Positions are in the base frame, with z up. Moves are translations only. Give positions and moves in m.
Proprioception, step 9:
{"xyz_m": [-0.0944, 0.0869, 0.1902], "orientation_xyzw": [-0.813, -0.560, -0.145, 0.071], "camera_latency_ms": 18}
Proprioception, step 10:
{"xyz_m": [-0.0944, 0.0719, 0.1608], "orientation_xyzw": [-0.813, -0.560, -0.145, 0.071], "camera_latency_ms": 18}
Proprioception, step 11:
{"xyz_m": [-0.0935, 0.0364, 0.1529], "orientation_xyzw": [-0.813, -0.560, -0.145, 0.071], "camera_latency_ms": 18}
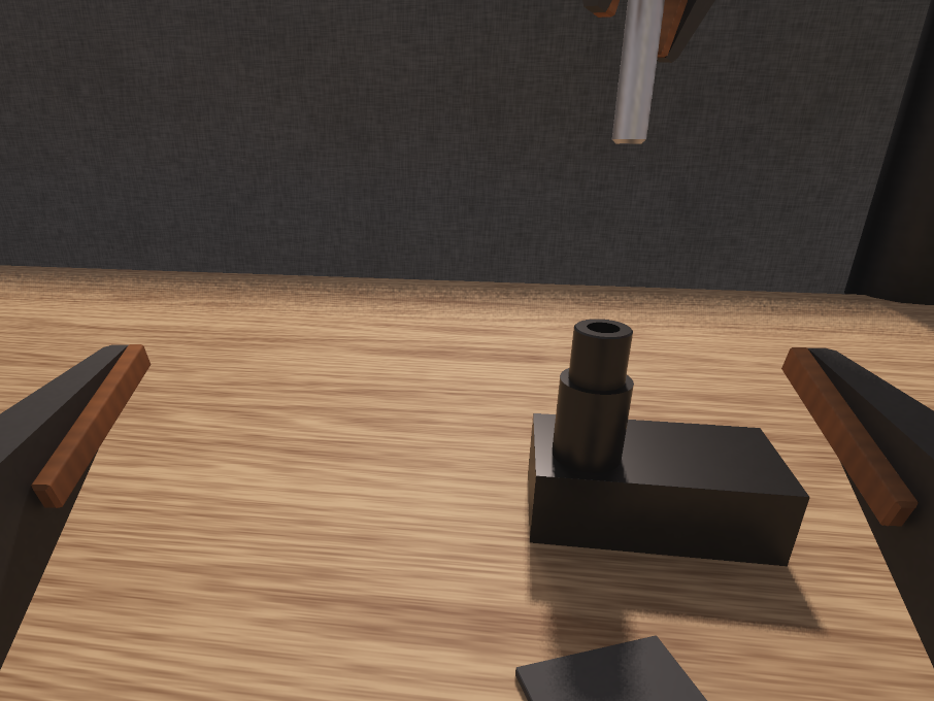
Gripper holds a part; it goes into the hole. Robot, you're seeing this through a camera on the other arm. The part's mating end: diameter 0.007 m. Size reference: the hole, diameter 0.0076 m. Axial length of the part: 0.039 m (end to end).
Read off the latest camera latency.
18 ms

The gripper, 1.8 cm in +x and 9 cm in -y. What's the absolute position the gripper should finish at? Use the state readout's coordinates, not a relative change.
[-0.0755, -0.0536, 0.1529]
